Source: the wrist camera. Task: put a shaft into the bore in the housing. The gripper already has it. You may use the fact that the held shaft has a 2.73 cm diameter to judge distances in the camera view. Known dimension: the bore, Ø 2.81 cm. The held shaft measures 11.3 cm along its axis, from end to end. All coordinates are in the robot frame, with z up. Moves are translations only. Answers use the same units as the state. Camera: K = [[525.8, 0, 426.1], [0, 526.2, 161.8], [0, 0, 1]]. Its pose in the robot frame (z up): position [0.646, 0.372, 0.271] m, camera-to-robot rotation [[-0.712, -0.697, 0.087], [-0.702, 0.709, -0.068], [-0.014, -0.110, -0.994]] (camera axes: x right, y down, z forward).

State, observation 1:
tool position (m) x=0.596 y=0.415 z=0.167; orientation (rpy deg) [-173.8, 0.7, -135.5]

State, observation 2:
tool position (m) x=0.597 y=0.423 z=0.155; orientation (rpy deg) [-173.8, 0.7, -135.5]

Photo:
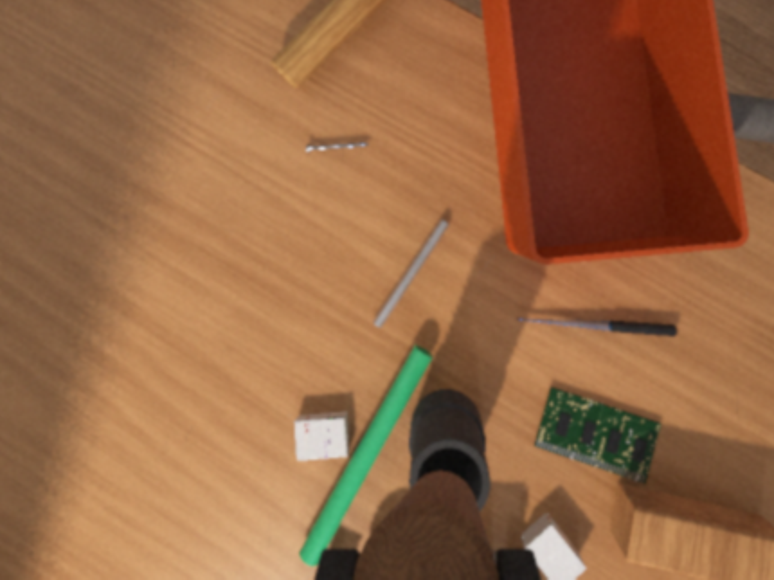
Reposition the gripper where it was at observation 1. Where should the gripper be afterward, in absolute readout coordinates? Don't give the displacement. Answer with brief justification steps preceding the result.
Now at x=0.597 y=0.423 z=0.155
Move by x=-0.001 y=-0.008 z=0.012
x: 0.597 - 0.001 = 0.596
y: 0.423 - 0.008 = 0.415
z: 0.155 + 0.012 = 0.167
Answer: x=0.596 y=0.415 z=0.167
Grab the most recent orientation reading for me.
[-173.8, 0.7, -135.5]
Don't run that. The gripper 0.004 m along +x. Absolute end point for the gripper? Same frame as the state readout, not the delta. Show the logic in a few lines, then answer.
Now at x=0.597 y=0.423 z=0.155
Move by x=0.004 y=0.000 z=0.000
x: 0.597 + 0.004 = 0.601
y: 0.423 + 0.000 = 0.423
z: 0.155 + 0.000 = 0.155
Answer: x=0.601 y=0.423 z=0.155
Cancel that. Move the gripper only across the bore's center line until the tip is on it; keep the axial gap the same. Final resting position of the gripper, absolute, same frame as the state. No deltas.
x=0.592 y=0.422 z=0.155
